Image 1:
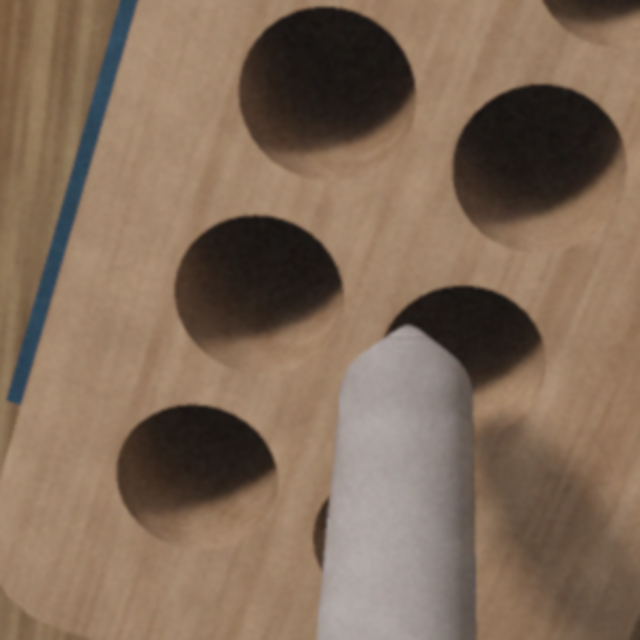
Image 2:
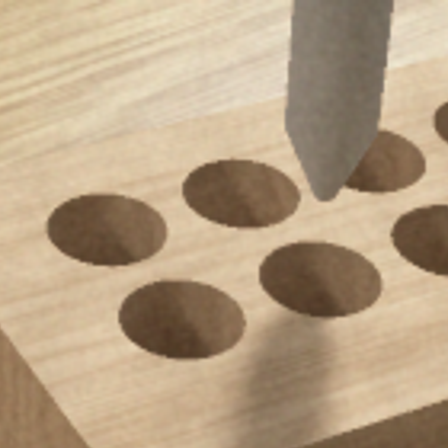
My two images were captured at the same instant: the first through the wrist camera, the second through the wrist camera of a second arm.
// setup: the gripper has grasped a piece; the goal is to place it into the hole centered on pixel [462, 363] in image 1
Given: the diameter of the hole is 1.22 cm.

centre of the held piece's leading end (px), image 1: (408, 340)
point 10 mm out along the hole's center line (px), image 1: (463, 421)
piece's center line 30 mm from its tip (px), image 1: (398, 593)
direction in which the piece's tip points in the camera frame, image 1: [0.01, -0.55, 0.83]
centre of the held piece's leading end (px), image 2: (325, 194)
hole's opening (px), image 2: (320, 278)
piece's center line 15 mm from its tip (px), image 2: (337, 58)
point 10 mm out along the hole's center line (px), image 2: (336, 189)
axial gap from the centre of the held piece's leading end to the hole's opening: 5.7 mm
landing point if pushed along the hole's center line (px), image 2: (316, 244)
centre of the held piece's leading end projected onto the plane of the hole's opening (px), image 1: (410, 310)

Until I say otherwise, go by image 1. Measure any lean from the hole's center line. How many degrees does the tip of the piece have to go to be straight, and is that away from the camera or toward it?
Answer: 6.1°, away from the camera

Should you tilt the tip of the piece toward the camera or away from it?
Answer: away

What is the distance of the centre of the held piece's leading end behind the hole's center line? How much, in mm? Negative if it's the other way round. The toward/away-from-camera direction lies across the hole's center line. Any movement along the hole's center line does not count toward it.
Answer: -4.1

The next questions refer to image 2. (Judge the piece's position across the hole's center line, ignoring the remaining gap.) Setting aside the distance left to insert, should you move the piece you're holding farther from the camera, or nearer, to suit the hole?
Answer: Nearer

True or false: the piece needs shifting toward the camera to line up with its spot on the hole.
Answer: True
